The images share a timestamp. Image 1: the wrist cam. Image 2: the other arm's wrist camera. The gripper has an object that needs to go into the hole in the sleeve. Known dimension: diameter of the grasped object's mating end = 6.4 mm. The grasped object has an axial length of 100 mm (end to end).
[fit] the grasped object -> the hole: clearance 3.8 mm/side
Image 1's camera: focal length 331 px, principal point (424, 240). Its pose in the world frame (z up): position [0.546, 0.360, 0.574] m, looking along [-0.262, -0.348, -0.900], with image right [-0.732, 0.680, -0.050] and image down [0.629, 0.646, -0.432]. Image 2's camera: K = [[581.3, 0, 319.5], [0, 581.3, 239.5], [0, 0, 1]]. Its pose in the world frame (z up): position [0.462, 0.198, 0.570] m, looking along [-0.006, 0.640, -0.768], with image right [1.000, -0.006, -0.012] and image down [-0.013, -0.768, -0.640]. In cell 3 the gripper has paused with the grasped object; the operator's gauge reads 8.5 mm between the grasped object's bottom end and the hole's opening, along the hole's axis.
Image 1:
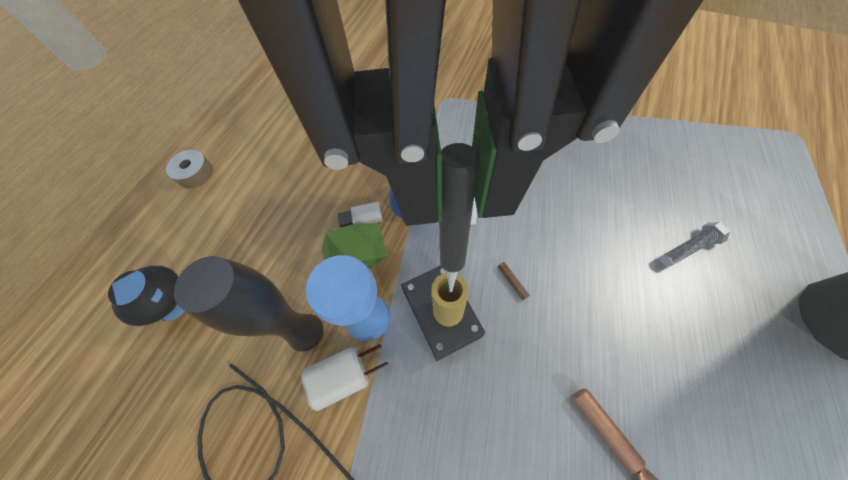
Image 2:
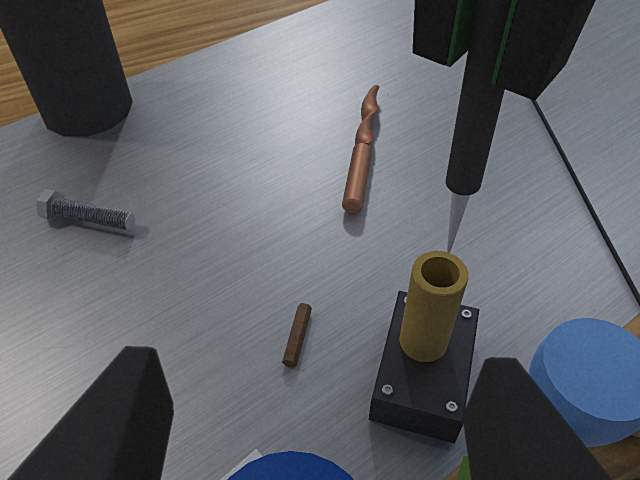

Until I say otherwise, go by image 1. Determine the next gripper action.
Tilt the object's upper end 3° to the near side, pivoting on its tip. Shift the object 3 mm to the far side. Then slide it straight in.
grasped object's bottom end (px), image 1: (450, 290)
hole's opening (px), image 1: (449, 289)
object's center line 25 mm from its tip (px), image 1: (452, 271)
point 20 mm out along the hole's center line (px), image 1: (450, 277)
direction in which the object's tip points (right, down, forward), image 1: [0.05, 0.49, 0.87]
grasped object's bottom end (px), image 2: (448, 251)
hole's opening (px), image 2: (440, 271)
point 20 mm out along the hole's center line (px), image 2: (448, 236)
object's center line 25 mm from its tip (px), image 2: (458, 206)
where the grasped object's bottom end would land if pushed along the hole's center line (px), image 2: (445, 266)
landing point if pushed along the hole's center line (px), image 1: (450, 295)
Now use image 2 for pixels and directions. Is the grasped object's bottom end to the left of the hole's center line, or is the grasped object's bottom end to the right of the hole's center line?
right
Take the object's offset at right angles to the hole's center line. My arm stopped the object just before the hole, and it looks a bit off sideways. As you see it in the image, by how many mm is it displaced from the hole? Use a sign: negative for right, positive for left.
-1 mm
